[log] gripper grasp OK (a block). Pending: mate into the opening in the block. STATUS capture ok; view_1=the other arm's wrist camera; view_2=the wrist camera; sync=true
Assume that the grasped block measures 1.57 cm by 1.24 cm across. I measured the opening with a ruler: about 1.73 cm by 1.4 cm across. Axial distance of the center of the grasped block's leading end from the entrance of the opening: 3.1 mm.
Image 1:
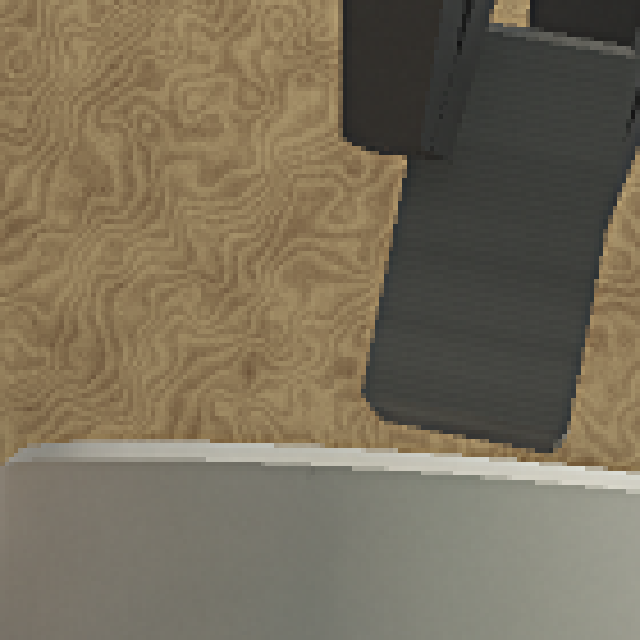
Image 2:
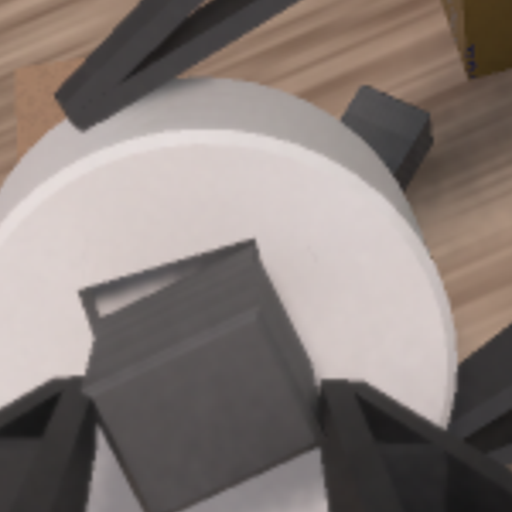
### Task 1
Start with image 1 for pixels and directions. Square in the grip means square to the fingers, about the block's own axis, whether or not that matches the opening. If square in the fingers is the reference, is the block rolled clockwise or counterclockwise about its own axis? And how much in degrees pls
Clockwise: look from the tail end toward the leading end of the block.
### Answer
Counterclockwise, 27°

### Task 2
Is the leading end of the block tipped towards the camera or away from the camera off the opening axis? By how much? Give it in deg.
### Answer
Away, 2°

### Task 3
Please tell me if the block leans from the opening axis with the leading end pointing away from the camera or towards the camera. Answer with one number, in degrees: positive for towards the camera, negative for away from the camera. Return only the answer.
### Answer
-2

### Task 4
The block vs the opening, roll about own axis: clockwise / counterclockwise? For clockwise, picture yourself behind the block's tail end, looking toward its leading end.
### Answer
Counterclockwise

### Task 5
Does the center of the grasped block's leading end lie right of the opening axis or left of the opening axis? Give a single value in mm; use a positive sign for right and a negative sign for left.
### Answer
0

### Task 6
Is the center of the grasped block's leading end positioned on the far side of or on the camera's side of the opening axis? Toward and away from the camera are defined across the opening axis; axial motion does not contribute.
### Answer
Camera's side

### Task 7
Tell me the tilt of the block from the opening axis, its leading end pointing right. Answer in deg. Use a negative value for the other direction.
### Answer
-7

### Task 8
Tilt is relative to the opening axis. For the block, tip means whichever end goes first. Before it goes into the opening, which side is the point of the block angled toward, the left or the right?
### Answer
It's angled toward the left.

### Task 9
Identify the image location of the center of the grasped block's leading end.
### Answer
(464, 432)

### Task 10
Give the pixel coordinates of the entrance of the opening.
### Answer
(467, 483)

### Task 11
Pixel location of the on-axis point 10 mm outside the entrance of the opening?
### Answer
(476, 325)

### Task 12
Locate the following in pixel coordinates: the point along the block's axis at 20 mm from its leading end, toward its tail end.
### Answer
(526, 118)

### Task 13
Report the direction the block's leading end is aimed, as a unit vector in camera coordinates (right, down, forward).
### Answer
[-0.19, 0.98, -0.07]

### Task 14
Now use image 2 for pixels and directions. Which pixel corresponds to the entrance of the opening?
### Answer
(187, 330)

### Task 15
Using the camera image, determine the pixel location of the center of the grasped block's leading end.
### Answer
(205, 338)

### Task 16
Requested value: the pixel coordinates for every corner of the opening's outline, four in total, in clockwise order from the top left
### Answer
(77, 290), (254, 237), (297, 370), (123, 421)

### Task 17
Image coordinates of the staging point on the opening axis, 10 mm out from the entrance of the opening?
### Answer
(189, 374)

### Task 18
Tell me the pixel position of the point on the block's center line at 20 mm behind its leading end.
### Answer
(204, 404)

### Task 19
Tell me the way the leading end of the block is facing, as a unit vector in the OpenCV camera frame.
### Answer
[0.01, -0.15, 0.99]

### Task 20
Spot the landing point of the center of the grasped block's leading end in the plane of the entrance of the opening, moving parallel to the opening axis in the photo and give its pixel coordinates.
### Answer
(205, 326)

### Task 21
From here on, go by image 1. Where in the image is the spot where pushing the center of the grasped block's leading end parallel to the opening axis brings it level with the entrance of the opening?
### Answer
(461, 481)

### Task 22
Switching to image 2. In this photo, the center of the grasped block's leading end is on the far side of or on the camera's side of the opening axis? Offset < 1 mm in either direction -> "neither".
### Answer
neither

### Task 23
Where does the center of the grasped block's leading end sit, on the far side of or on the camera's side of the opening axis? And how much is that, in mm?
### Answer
0 mm
